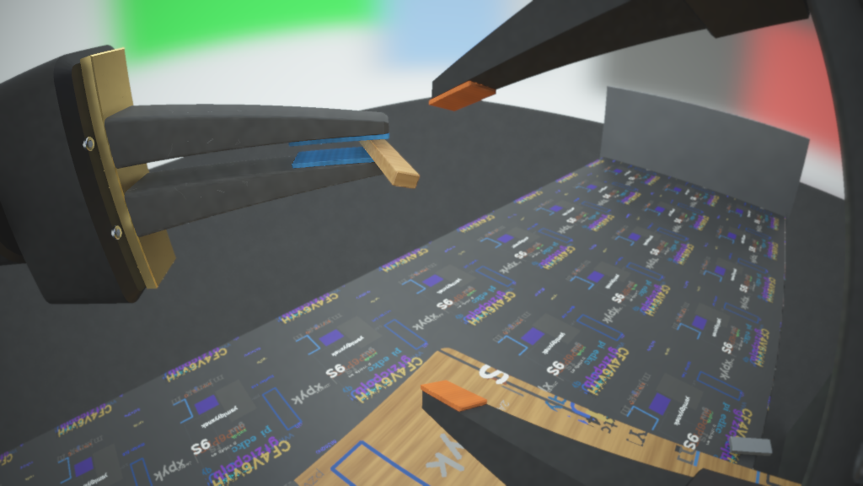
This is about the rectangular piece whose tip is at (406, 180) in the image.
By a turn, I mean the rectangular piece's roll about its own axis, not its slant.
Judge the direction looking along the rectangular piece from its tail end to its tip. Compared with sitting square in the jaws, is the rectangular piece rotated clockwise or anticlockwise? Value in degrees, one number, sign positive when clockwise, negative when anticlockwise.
-19
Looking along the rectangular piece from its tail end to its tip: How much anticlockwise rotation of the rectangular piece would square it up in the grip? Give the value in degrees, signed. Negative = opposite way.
-19
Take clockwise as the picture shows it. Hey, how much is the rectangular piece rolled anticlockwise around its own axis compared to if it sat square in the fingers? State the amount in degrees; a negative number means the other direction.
-19
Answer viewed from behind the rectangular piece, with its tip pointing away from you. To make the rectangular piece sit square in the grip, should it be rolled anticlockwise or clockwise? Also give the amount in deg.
Clockwise, 19 degrees
